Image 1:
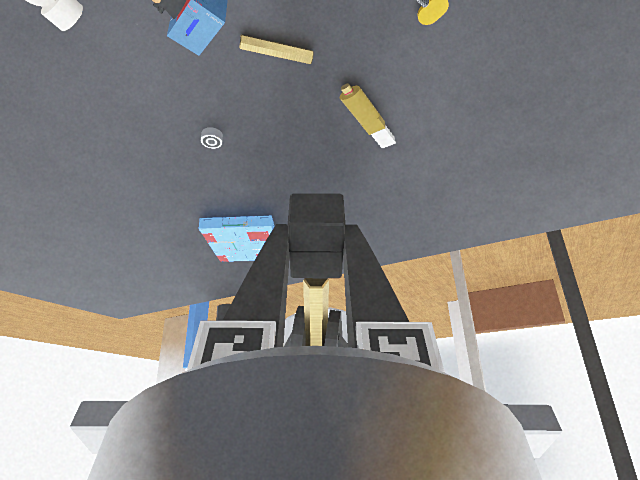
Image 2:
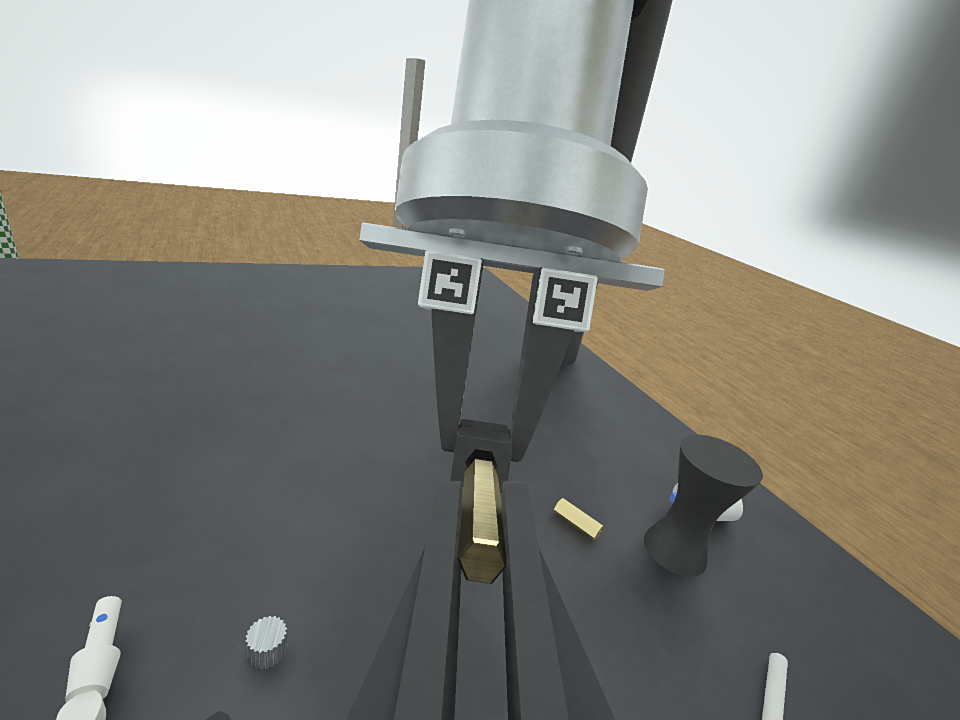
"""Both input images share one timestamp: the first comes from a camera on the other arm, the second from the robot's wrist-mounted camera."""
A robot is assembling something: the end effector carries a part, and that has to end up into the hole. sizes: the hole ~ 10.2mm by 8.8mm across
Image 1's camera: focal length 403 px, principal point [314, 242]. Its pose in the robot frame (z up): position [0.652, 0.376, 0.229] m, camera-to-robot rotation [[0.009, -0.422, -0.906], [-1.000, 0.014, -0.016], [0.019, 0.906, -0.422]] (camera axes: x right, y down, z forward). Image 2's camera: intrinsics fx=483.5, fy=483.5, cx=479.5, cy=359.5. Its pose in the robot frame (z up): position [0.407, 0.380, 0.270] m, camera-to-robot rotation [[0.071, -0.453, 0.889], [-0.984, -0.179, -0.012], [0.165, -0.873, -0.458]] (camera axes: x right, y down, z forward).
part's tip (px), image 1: [316, 279]
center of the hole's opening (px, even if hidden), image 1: [316, 262]
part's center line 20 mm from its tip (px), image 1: [316, 312]
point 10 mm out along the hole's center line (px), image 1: [316, 281]
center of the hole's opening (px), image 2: [481, 464]
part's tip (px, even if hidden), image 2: [481, 473]
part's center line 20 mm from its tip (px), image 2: [481, 500]
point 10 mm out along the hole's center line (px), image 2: [481, 475]
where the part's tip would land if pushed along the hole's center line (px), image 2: [481, 464]
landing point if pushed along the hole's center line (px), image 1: [316, 262]
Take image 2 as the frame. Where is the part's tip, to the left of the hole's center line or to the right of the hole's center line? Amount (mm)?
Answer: 0.0 mm
